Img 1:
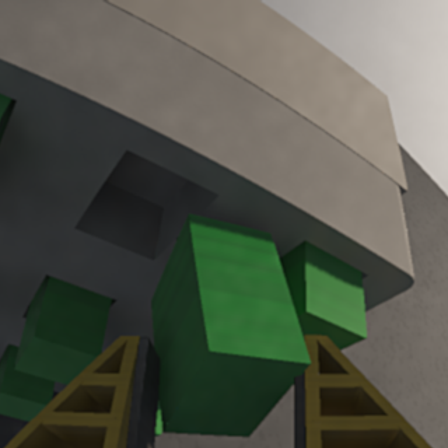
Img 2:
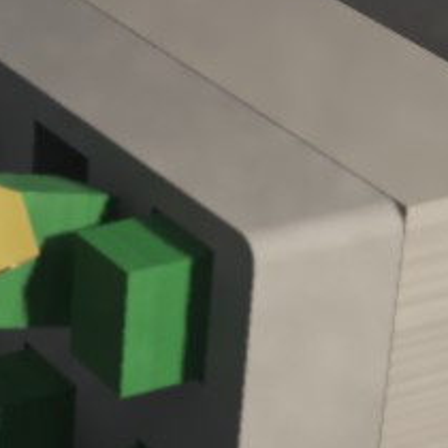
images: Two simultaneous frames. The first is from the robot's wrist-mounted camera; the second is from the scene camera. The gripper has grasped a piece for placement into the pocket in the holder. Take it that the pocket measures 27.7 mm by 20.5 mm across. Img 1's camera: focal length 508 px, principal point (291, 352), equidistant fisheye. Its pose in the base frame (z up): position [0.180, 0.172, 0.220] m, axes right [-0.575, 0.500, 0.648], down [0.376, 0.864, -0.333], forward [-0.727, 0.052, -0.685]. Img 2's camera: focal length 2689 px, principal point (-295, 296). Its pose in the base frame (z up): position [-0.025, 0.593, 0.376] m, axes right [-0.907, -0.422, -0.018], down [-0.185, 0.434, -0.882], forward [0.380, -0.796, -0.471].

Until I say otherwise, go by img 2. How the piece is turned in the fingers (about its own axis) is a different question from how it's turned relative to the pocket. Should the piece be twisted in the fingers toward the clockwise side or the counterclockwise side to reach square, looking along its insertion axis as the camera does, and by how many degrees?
the counterclockwise side, 28 degrees
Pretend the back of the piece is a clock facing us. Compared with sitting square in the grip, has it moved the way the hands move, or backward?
It has moved the way the hands move, 28°.
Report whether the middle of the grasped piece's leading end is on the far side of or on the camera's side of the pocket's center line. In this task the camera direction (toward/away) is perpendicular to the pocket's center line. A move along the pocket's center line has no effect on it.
camera's side
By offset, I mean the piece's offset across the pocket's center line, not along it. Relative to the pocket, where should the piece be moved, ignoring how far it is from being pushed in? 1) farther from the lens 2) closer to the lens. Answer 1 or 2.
1
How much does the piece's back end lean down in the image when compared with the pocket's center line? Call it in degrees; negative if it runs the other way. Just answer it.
-12
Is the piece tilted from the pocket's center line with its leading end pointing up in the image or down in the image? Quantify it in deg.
12° down
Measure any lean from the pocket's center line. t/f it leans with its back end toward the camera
true
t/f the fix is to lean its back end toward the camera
false
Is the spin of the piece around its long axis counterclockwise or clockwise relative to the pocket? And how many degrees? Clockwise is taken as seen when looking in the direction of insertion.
11° counterclockwise
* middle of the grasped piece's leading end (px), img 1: (208, 267)
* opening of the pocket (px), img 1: (141, 211)
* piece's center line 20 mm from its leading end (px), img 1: (220, 340)
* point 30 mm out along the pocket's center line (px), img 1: (115, 341)
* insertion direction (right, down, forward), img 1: [0.00, -0.90, 0.44]
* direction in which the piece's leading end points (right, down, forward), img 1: [-0.23, -0.79, 0.57]
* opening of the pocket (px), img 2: (58, 202)
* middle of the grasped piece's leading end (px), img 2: (79, 251)
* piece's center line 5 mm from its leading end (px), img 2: (58, 250)
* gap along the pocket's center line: 5.8 mm
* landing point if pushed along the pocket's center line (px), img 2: (105, 245)
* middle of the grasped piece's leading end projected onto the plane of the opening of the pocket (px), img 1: (210, 246)
